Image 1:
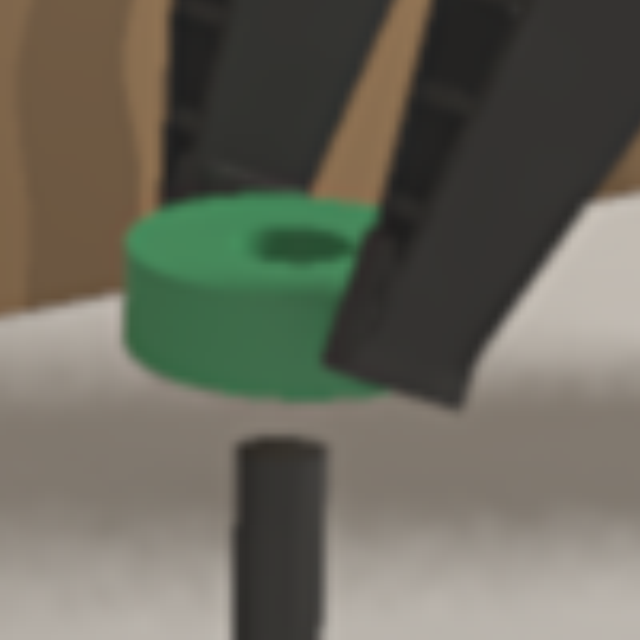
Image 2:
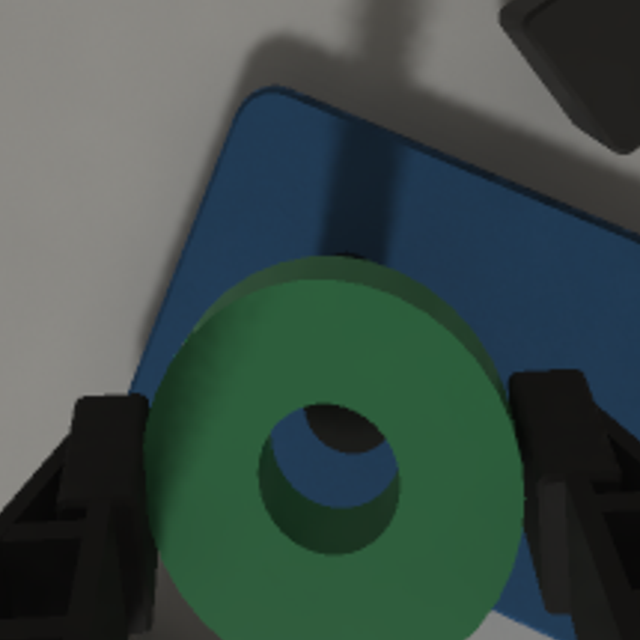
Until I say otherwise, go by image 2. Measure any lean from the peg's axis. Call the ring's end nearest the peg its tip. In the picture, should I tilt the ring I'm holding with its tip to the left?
Yes

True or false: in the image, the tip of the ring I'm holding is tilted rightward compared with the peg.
True

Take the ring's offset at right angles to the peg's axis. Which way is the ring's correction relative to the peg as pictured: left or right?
Right
